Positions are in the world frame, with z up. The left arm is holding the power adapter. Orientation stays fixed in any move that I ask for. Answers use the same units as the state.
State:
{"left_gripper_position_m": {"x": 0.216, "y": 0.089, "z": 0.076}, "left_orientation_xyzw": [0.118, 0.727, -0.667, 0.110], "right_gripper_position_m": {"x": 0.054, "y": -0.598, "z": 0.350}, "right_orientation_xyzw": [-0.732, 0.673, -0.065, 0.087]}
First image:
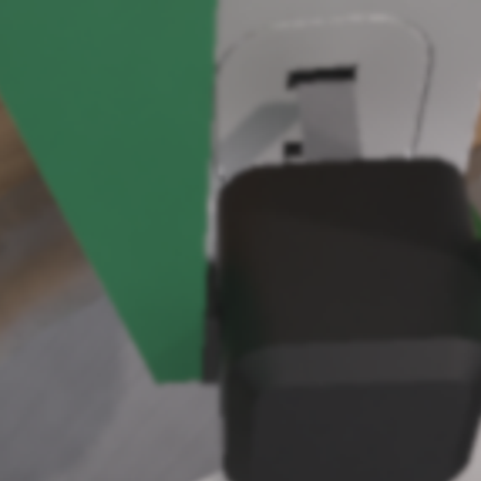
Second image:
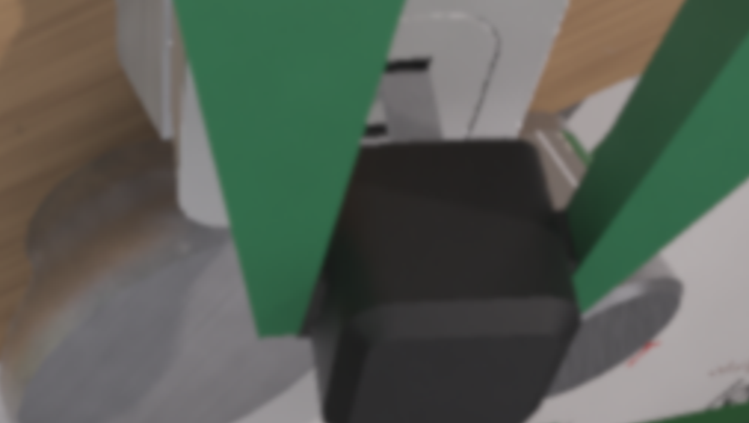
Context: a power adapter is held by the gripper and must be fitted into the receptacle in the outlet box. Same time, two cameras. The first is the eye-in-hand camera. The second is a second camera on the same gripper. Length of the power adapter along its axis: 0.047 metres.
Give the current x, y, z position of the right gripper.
{"x": 0.054, "y": -0.598, "z": 0.350}
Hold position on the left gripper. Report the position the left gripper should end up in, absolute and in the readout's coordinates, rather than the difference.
{"x": 0.216, "y": 0.089, "z": 0.076}
